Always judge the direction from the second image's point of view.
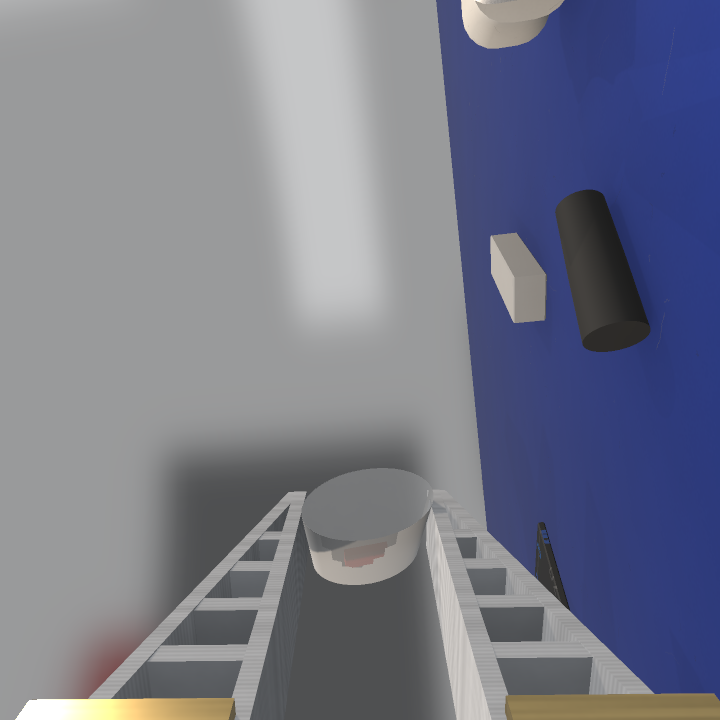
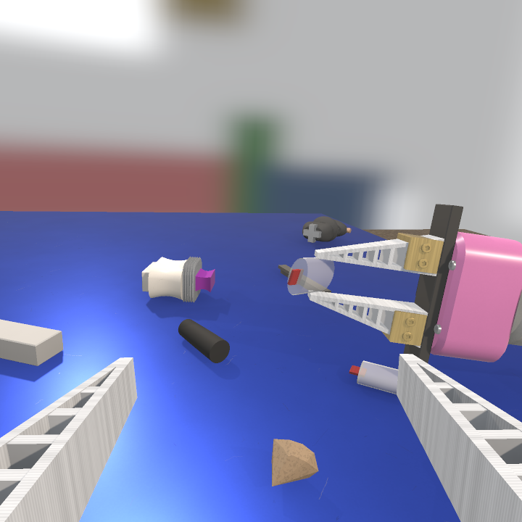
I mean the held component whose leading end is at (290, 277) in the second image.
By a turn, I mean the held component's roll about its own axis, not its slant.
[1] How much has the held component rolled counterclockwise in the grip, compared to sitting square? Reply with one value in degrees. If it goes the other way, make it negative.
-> -10
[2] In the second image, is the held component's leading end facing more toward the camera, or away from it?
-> Toward
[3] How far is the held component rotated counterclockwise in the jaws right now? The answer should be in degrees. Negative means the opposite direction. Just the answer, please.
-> -10
